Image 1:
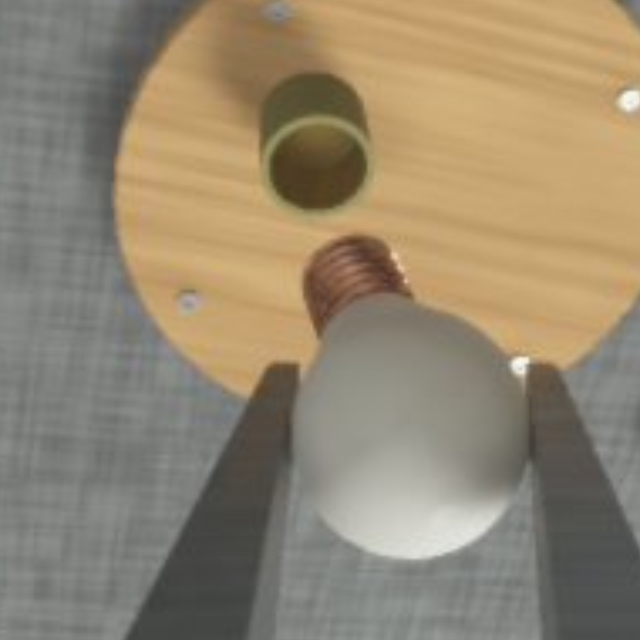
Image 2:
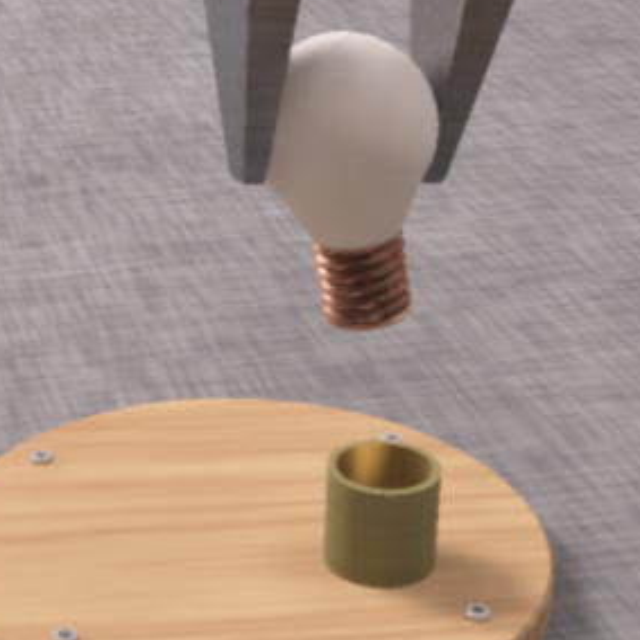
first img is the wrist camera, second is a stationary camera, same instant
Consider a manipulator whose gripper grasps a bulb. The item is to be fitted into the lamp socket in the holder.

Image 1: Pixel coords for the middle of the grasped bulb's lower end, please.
(348, 273)
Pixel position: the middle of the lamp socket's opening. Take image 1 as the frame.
(318, 167)
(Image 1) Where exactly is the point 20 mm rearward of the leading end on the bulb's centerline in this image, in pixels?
(386, 368)
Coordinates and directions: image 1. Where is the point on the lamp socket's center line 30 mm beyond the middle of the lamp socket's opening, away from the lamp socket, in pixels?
(331, 273)
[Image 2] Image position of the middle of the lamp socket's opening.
(384, 466)
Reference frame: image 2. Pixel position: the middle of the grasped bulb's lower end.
(368, 313)
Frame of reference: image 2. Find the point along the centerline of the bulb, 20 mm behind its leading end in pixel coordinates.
(351, 193)
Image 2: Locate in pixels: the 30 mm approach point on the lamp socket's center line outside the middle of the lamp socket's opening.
(394, 292)
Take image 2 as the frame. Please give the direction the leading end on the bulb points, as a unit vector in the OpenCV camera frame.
[0.17, 0.91, 0.38]
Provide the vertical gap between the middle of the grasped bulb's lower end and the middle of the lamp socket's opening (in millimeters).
25.9
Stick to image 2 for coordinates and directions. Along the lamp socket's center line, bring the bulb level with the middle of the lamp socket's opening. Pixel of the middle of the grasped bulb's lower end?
(360, 461)
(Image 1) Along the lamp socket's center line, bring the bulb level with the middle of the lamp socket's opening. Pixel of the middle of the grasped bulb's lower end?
(335, 183)
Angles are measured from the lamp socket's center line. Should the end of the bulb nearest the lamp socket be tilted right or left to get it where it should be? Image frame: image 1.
right
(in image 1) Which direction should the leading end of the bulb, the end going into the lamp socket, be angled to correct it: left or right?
right
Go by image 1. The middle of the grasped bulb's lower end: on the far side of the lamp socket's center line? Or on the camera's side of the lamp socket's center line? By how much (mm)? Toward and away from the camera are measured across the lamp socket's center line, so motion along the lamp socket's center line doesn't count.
3.2 mm to the far side
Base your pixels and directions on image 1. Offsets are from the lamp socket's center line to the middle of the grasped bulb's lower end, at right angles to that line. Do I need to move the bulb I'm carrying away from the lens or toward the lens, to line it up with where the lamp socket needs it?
I need to move it toward the lens.
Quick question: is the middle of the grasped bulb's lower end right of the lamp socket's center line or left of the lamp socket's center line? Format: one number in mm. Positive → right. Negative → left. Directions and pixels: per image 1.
2.3
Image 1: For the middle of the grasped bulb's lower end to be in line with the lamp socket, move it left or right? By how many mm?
2.3 mm left
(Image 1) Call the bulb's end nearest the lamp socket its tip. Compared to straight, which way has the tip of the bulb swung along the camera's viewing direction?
Toward the camera
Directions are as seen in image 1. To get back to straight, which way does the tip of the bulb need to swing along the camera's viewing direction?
Away from the camera
